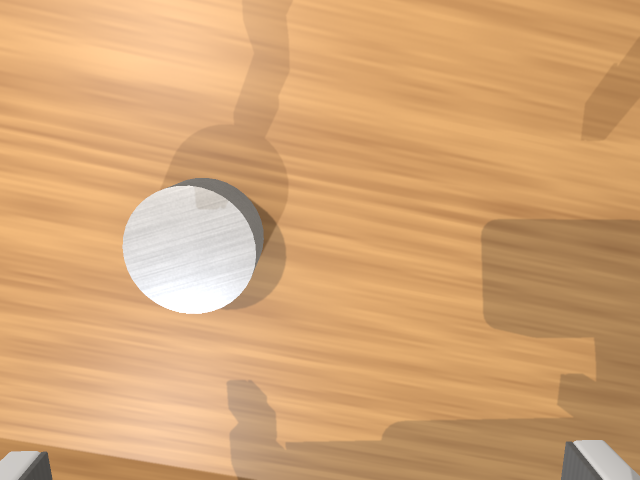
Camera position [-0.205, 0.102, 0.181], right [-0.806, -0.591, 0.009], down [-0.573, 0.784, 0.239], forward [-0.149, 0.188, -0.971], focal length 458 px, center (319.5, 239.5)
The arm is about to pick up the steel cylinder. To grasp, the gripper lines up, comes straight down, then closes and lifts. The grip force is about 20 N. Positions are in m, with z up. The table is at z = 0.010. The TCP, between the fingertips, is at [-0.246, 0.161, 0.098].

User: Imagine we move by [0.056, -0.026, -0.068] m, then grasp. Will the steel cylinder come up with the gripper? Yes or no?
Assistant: No
